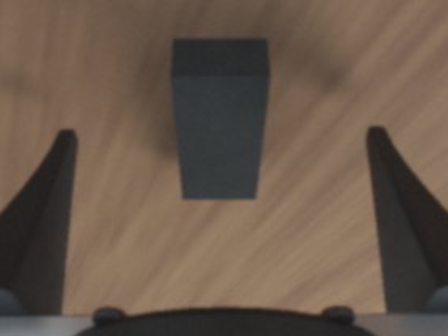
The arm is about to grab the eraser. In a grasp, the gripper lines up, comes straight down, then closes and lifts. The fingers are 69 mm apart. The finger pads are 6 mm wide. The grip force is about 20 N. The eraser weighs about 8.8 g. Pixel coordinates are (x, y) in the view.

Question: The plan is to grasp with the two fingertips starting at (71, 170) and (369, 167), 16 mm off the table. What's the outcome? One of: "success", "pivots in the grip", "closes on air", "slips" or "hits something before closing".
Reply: closes on air
